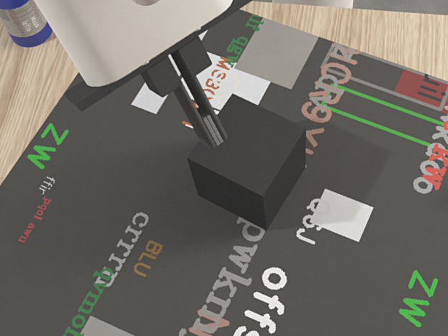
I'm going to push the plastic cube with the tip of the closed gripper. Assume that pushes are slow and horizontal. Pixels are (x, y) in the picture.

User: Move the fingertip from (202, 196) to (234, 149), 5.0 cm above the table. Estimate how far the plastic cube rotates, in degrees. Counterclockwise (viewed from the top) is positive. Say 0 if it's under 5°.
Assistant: -31
